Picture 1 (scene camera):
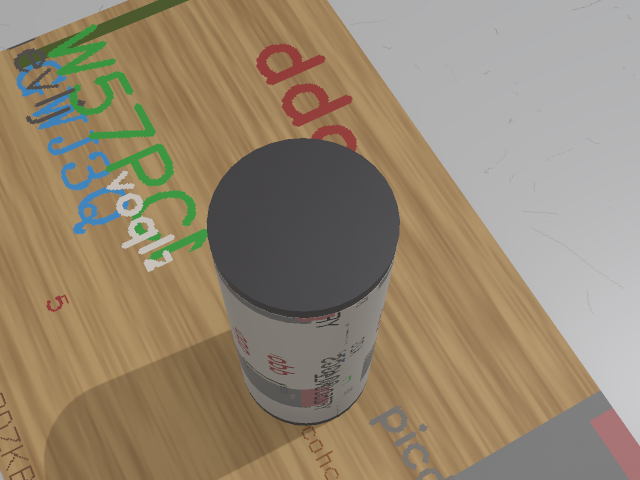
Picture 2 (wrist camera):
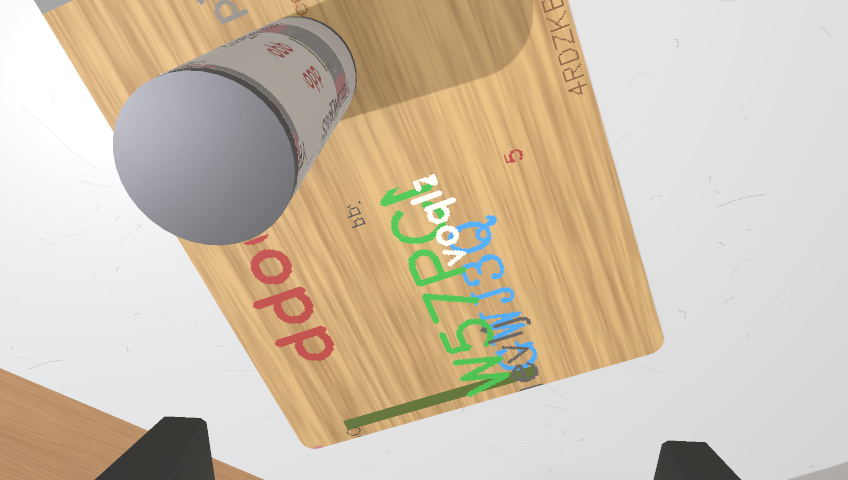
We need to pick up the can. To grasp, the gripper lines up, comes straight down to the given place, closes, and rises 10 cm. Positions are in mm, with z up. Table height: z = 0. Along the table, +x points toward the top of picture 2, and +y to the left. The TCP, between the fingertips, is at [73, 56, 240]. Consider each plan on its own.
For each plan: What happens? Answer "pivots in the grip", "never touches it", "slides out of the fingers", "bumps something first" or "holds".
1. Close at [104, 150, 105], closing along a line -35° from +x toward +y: slides out of the fingers
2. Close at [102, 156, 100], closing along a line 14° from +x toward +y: bumps something first
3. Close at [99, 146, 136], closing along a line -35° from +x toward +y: never touches it
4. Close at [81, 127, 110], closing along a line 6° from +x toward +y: holds
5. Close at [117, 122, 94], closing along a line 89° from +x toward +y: slides out of the fingers
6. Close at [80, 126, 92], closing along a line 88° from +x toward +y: holds
